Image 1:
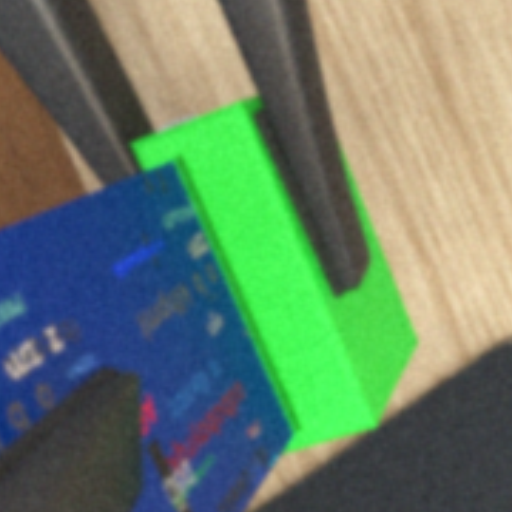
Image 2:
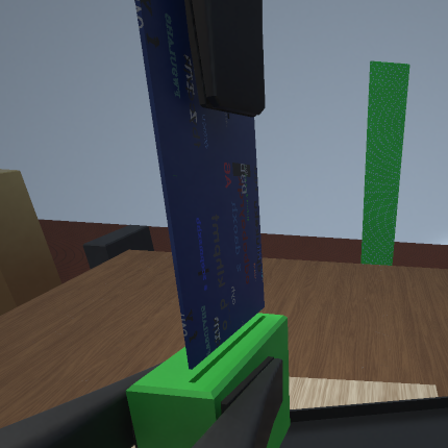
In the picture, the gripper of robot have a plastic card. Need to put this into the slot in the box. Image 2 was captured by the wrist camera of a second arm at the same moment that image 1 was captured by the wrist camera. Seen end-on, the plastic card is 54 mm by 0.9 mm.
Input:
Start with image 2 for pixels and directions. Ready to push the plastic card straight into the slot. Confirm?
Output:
Yes. It's lined up and straight, so push it straight in.
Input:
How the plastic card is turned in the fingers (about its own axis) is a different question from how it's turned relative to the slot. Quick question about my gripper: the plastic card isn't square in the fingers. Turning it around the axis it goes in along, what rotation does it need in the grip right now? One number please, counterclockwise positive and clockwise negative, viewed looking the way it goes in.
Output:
-24°
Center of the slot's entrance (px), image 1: (240, 298)
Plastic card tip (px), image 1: (234, 302)
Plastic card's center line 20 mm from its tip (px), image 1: (194, 337)
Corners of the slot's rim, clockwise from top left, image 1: (174, 160), (183, 157), (302, 426), (293, 429)
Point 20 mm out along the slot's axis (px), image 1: (201, 332)
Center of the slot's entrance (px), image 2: (235, 342)
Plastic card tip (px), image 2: (234, 332)
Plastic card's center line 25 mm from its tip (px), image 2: (227, 250)
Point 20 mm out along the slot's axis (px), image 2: (230, 279)
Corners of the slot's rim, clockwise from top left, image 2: (189, 381), (261, 316), (266, 316), (196, 381)
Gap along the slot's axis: 3.4 mm
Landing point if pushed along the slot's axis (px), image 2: (235, 342)
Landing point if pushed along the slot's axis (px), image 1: (240, 297)
